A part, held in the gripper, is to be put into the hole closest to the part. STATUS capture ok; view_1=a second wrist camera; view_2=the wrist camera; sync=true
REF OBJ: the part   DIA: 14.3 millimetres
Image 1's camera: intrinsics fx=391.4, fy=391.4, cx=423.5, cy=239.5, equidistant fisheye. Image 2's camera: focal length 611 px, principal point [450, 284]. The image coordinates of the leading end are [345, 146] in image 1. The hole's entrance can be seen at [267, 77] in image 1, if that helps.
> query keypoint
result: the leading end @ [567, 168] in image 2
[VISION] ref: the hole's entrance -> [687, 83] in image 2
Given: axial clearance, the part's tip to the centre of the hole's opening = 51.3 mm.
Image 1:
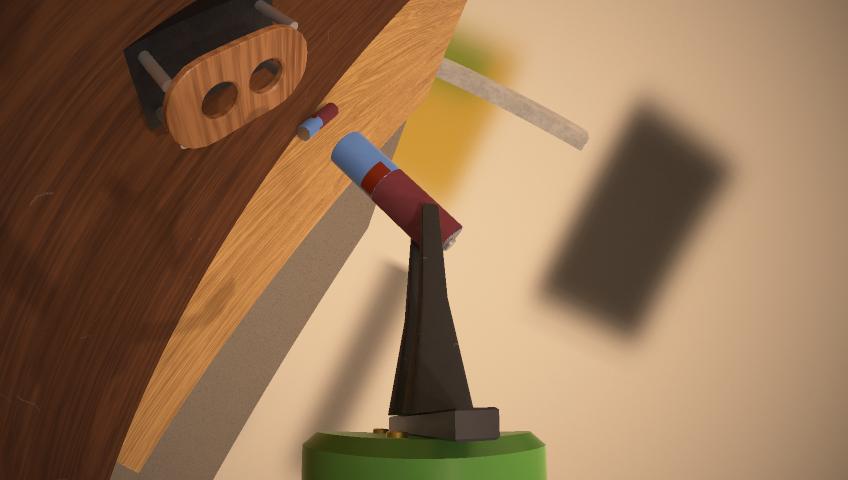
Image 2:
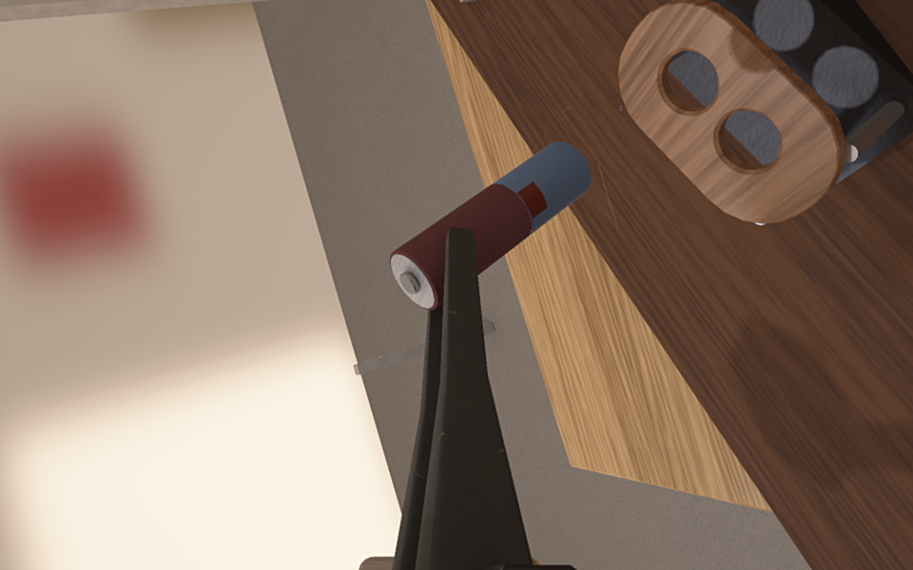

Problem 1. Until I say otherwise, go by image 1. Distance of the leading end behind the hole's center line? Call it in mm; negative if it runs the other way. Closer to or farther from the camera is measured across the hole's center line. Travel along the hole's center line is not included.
-1.5

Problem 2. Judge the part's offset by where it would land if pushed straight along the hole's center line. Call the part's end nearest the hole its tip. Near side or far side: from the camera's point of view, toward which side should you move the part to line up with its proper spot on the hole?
Far side

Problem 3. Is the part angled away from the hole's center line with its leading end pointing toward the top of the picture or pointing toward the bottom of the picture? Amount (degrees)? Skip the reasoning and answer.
2° up

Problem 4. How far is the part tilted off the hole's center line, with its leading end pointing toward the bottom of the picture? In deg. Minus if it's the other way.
-2

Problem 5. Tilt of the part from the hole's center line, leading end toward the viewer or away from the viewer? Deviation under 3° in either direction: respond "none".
none
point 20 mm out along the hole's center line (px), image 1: [295, 101]
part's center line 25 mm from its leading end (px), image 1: [394, 192]
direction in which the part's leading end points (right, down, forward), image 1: [-0.71, -0.68, 0.17]
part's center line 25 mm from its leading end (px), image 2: [496, 220]
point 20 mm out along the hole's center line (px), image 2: [643, 111]
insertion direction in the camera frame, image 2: [0.74, -0.51, 0.44]
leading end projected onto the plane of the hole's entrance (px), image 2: [689, 88]
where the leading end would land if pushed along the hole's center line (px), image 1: [264, 77]

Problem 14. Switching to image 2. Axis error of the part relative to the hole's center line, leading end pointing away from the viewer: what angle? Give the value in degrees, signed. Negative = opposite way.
1
